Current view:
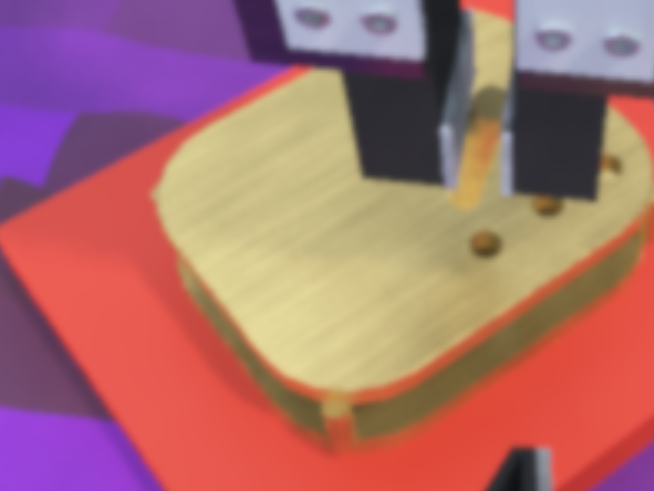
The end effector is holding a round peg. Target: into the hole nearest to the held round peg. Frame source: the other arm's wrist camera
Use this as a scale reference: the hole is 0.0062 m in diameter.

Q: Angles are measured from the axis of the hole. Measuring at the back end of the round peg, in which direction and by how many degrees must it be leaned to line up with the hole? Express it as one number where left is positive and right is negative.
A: +7°
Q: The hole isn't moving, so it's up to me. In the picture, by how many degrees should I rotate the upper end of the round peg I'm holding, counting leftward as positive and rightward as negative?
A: 7°
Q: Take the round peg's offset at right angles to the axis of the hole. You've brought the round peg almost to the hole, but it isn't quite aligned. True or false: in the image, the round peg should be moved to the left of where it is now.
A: False
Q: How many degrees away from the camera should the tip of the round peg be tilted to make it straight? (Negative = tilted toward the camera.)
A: -18°
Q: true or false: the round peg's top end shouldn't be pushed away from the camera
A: false
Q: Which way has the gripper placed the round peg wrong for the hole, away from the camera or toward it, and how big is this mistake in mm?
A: Away from the camera, 2 mm.
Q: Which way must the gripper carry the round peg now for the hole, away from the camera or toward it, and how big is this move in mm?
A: Toward the camera, 2 mm.
